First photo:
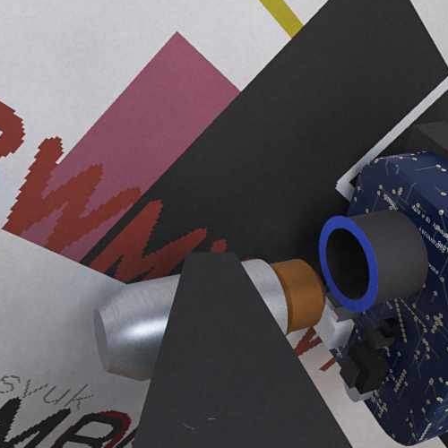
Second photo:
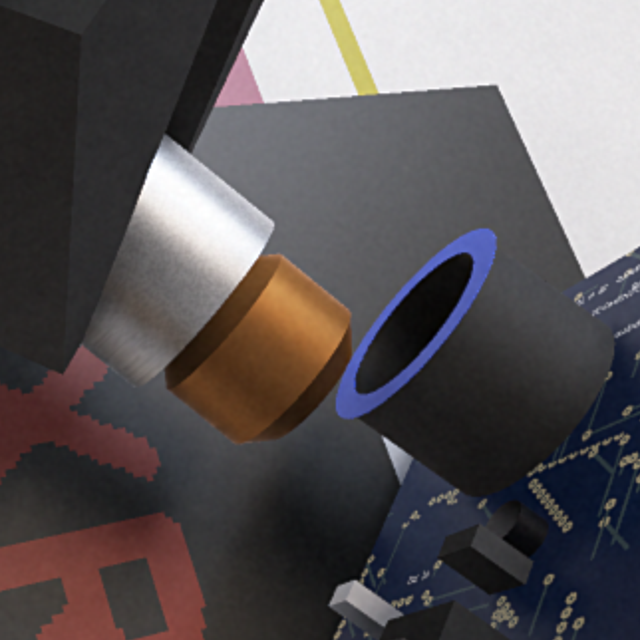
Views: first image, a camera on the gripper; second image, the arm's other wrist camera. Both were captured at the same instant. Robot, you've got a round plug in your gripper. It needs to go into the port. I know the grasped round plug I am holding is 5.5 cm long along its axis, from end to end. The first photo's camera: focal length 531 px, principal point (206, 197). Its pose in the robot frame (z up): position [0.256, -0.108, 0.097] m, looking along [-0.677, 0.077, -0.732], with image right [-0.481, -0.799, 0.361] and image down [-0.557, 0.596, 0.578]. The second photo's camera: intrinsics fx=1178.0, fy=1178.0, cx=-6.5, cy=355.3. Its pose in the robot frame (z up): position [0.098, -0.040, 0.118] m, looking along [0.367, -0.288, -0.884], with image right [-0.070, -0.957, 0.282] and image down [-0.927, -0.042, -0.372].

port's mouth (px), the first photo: (346, 263)
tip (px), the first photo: (311, 290)
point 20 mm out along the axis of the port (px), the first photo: (273, 280)
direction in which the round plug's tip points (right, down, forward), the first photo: [0.91, -0.13, 0.39]
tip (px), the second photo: (309, 392)
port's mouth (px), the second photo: (411, 324)
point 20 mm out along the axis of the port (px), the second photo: (253, 211)
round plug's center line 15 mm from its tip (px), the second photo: (194, 299)
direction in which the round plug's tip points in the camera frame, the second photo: [0.78, 0.63, 0.02]
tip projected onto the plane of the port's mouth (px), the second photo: (350, 421)
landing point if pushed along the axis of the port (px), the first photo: (327, 286)

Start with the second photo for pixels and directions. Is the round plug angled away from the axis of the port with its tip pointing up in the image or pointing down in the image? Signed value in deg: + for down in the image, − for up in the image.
+4

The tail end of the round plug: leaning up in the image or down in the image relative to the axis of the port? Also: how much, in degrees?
up, 4°

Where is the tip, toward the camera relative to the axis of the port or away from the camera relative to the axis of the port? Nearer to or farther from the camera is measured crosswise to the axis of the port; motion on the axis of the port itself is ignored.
toward

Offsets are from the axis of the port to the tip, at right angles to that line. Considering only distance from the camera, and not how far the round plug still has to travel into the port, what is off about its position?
It is too close to the camera

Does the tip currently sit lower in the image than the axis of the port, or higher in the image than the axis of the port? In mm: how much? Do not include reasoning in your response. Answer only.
lower, 11.5 mm

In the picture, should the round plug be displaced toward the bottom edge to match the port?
No
